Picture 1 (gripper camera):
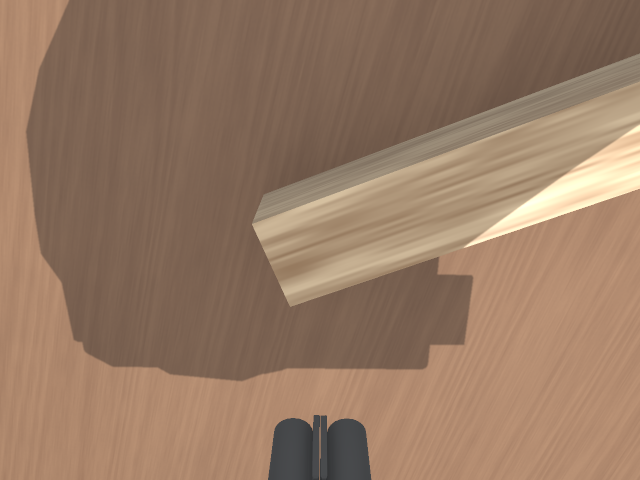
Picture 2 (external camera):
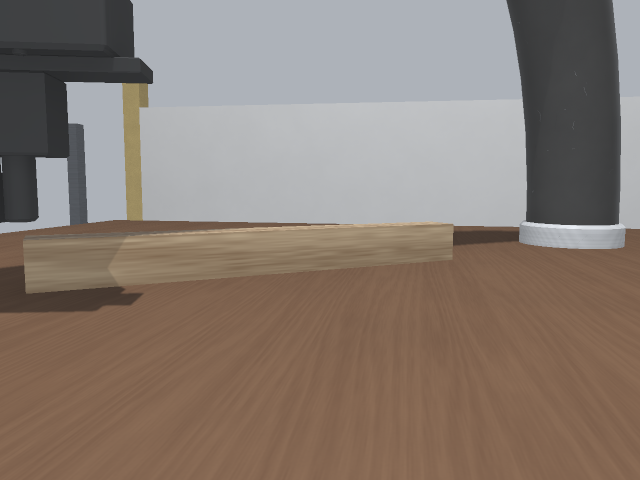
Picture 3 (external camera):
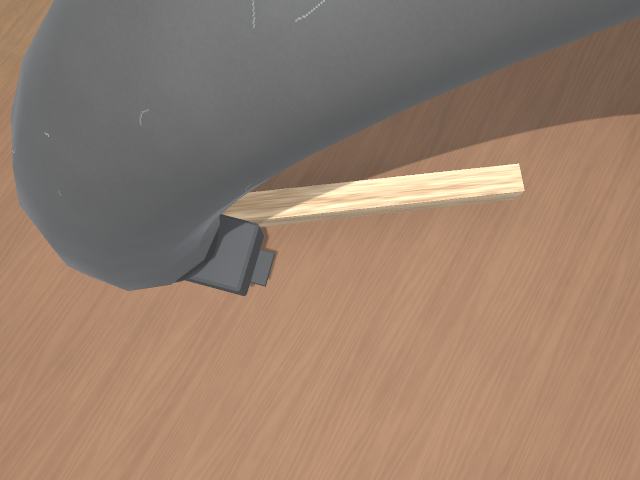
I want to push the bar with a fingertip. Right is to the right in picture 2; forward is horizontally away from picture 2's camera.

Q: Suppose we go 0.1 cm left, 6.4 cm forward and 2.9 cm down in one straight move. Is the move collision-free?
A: No
